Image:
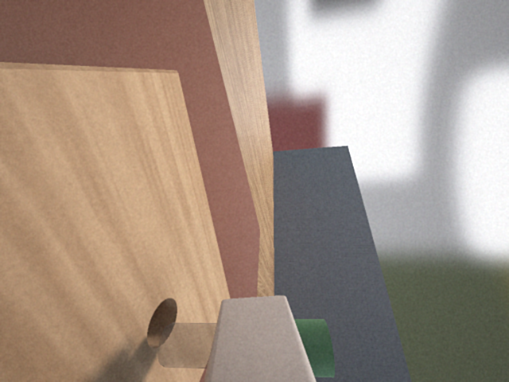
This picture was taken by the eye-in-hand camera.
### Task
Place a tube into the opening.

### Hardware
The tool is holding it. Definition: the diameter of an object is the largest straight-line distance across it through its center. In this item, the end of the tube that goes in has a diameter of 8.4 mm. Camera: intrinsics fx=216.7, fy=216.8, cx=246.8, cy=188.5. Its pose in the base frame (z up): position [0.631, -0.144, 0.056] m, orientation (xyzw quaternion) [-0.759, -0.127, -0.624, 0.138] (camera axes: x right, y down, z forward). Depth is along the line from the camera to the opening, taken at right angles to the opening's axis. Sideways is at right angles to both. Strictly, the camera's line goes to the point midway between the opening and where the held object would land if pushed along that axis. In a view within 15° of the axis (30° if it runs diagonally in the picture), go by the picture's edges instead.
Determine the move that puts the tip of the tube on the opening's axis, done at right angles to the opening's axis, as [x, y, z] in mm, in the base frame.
[1.7, 3.5, 0.6]
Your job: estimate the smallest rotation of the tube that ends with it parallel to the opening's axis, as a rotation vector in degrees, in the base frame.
[9, -11, 0]
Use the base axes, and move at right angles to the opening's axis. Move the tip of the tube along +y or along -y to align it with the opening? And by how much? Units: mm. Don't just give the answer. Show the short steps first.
Move toward the bottom of the picture ≈ -3.9 mm, along [-0.30, -0.94, -0.15]
Move to the far side ≈ 0.5 mm, along [0.95, -0.32, 0.07]
y: -3.9 × -0.94 + 0.5 × -0.32 = 3.5 mm
Final answer: +y, 3.5 mm
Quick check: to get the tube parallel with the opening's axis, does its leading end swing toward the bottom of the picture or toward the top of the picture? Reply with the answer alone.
Up
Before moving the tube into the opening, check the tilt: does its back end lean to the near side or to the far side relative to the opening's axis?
Far side
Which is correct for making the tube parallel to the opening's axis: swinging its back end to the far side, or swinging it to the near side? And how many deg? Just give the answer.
Near side, 8 degrees
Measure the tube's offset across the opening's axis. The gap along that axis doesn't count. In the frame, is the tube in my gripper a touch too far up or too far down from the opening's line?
down
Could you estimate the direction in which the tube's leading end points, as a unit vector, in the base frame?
[-0.08, -0.04, -1.00]
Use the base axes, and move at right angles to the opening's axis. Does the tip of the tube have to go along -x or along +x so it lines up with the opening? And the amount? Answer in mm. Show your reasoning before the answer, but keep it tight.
Move toward the bottom of the picture ≈ -3.9 mm, along [-0.30, -0.94, -0.15]
Move to the far side ≈ 0.5 mm, along [0.95, -0.32, 0.07]
x: -3.9 × -0.3 + 0.5 × 0.95 = 1.6 mm
Final answer: +x, 1.6 mm
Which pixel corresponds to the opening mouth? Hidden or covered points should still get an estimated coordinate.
[163, 321]
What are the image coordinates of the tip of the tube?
[166, 344]
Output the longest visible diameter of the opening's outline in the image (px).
54 px
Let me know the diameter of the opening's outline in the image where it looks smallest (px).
24 px
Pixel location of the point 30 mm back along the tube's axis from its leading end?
[298, 346]
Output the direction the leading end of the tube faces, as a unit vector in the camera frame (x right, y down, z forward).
[-0.99, 0.06, 0.10]
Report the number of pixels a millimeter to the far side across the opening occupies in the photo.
2.2
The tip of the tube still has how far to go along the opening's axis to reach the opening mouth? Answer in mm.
3.2 mm
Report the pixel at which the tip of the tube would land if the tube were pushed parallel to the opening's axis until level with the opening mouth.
[154, 340]
